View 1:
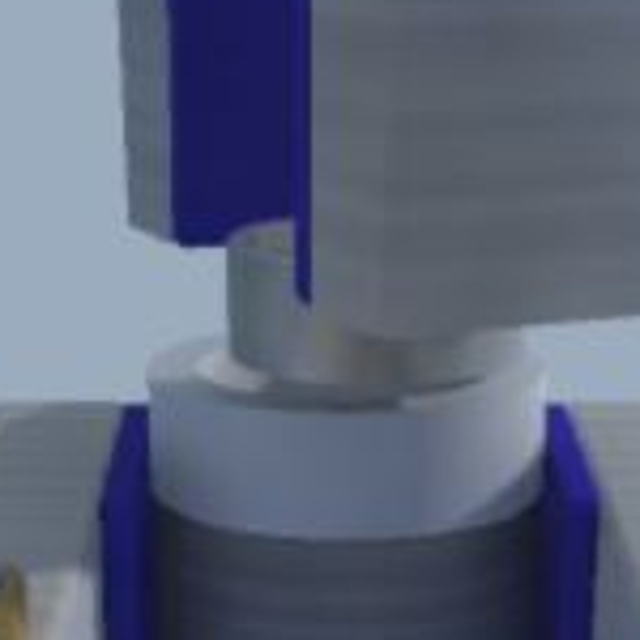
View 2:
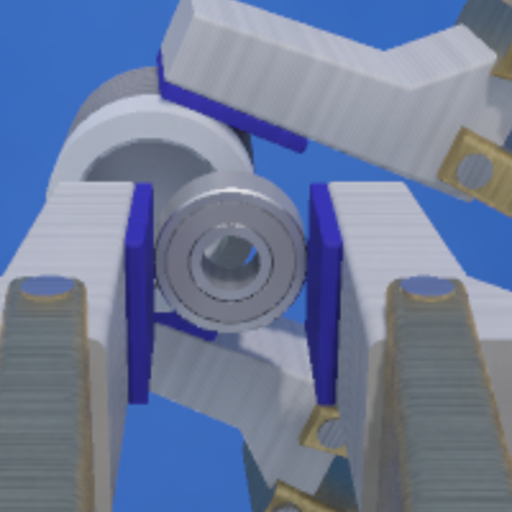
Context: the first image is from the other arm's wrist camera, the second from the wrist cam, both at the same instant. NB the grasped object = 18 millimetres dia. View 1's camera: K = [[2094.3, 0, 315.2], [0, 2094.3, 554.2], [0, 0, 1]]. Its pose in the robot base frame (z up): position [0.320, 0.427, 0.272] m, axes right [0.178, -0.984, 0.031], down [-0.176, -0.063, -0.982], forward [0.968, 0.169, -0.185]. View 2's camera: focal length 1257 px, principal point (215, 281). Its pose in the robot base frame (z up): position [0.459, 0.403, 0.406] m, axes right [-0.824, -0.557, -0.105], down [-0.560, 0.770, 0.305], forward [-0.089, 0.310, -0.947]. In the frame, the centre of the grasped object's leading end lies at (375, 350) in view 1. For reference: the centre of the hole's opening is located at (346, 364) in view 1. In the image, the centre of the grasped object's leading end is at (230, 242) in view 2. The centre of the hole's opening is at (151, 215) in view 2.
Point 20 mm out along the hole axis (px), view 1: (347, 51)
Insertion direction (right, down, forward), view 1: [0.00, 0.95, 0.31]
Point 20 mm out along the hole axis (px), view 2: (143, 277)
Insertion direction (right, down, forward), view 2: [0.00, -0.38, 0.92]
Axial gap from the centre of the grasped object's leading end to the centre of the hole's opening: 3.0 mm
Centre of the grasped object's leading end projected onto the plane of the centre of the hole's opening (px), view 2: (229, 233)
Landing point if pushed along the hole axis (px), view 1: (375, 399)
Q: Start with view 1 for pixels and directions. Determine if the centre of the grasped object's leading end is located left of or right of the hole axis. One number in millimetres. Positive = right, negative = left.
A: +1.9
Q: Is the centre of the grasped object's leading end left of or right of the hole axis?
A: Right
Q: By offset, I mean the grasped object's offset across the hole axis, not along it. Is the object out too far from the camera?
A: No
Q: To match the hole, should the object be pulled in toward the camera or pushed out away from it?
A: Pushed out
